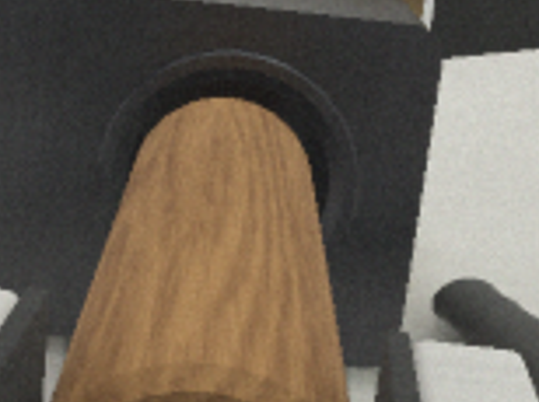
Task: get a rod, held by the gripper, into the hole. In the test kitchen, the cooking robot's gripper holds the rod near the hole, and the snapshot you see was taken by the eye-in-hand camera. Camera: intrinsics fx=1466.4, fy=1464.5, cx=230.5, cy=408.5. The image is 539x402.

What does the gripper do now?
It's lined up and straight, so guide it straight in.
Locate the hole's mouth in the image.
(227, 185)
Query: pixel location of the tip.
(222, 185)
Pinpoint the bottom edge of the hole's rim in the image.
(227, 283)
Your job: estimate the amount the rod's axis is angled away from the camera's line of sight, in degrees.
13
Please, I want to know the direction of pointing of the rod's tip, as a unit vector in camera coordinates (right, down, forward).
[0.01, -0.37, 0.93]
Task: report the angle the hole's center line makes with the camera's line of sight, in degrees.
13
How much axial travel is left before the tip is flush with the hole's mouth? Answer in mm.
Unclear from nearly end-on: probably 0 to 12 mm. A side view would help.
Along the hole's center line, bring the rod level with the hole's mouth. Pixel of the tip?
(222, 177)
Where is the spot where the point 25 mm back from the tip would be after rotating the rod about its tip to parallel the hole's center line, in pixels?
(217, 233)
